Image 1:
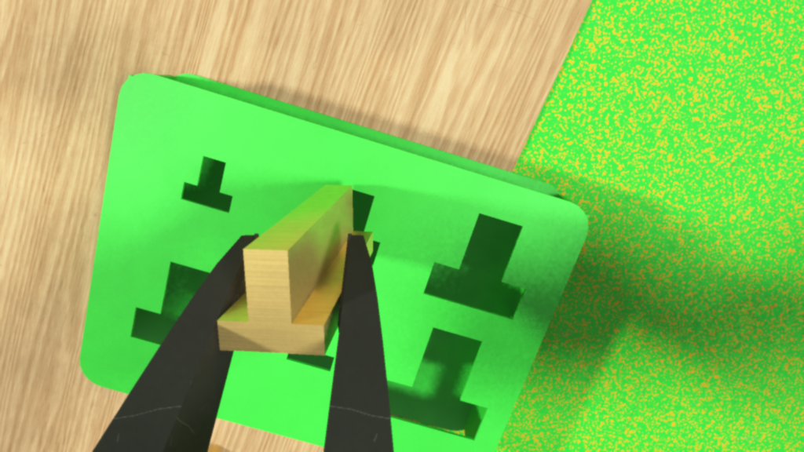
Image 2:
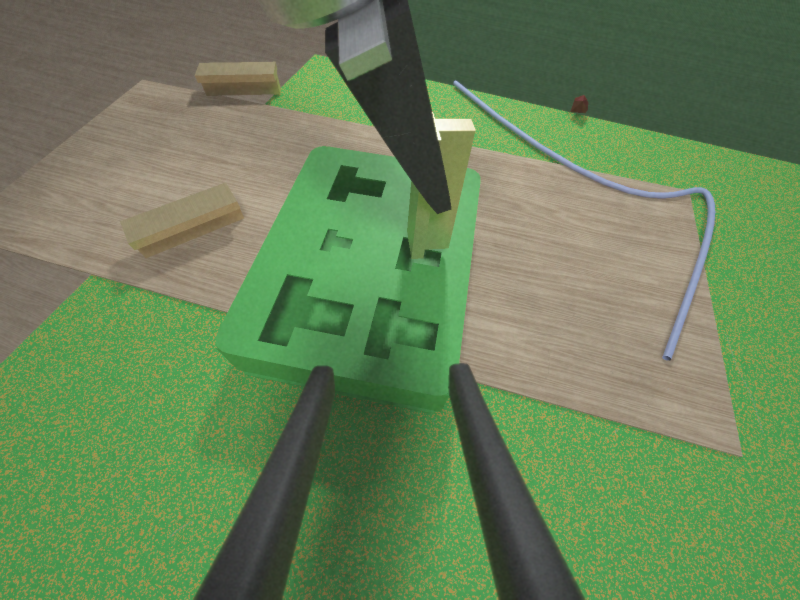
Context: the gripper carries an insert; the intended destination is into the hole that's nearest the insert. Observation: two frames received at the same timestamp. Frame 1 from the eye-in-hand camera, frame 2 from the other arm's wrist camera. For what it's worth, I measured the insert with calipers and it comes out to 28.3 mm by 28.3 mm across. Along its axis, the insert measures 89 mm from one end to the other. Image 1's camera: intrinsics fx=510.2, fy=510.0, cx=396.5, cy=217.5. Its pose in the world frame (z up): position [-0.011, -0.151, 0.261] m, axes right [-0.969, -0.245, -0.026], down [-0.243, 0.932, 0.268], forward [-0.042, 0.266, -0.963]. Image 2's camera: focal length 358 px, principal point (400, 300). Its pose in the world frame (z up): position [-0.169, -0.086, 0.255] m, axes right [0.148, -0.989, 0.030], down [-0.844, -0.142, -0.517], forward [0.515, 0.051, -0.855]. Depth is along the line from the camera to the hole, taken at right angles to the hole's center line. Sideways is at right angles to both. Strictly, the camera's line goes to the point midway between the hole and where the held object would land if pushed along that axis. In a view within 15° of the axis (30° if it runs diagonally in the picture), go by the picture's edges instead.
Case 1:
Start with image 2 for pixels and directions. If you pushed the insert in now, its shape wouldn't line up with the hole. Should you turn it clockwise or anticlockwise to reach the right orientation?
Turn it clockwise.
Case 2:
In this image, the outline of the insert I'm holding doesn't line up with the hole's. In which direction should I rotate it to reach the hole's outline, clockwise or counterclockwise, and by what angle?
Clockwise, 17°.
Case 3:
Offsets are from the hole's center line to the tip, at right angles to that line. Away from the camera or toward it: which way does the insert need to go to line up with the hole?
toward
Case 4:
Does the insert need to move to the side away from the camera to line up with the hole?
No
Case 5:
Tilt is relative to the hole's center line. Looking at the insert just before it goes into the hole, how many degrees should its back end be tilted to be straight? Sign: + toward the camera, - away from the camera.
+4°
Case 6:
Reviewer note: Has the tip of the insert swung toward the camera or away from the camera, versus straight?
The tip has swung 4° toward the camera.
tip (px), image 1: (339, 217)
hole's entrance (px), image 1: (349, 224)
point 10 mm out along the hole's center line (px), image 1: (346, 230)
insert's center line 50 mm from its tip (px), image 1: (308, 254)
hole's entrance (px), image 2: (419, 255)
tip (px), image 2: (428, 243)
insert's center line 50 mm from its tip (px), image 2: (437, 186)
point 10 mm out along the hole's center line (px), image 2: (420, 247)
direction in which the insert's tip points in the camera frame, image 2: [-0.05, 0.58, 0.82]
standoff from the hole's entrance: 10.3 mm
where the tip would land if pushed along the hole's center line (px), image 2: (426, 252)
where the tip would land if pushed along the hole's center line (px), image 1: (342, 211)
